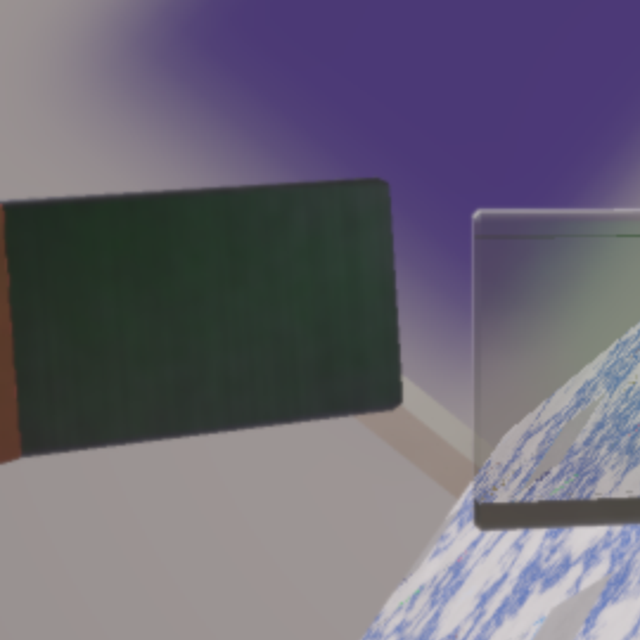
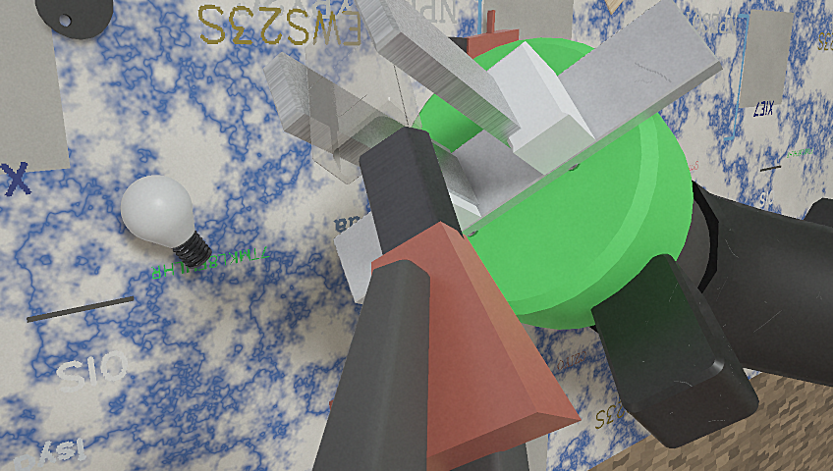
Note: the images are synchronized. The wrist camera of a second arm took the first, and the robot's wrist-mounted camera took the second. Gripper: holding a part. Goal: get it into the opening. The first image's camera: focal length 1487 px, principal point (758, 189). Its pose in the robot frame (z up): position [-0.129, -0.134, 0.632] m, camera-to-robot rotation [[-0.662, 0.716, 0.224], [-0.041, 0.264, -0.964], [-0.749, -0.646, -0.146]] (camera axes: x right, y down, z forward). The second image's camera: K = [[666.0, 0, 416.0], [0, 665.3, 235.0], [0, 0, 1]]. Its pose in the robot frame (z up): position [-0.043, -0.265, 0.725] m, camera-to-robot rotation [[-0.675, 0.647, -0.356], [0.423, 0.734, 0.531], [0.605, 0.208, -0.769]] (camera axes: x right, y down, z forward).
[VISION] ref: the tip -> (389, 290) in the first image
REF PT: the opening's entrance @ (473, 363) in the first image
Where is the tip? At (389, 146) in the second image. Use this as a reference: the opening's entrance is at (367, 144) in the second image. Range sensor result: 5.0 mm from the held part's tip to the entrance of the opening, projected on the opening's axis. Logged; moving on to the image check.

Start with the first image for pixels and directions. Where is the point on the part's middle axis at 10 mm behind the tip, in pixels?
(214, 307)
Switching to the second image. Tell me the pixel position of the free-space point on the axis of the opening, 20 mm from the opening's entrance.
(380, 223)
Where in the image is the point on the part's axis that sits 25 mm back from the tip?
(425, 274)
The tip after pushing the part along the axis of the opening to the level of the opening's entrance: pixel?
(385, 129)
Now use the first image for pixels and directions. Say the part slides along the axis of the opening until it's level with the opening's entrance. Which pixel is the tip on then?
(472, 289)
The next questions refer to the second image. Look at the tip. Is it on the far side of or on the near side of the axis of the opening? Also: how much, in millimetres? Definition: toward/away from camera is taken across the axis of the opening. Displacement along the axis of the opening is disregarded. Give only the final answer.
3 mm to the near side
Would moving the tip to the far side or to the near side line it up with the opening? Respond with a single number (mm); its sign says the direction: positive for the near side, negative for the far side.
-3
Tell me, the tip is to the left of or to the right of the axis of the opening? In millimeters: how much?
4 mm right
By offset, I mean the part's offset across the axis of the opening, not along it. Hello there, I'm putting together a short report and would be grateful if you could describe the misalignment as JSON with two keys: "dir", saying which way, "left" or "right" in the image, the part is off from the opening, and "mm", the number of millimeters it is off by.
{"dir": "right", "mm": 4}
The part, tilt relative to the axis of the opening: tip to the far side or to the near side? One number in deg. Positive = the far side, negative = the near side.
-13
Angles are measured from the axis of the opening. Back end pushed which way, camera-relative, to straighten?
Toward the camera.
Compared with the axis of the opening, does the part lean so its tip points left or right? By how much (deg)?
4° left
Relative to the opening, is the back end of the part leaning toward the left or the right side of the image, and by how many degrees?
Toward the right side, 4 degrees
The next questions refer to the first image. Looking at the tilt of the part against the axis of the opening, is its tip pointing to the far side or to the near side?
Far side
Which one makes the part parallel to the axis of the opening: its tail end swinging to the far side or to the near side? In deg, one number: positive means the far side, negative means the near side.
13
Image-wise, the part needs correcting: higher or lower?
Lower
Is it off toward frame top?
Yes
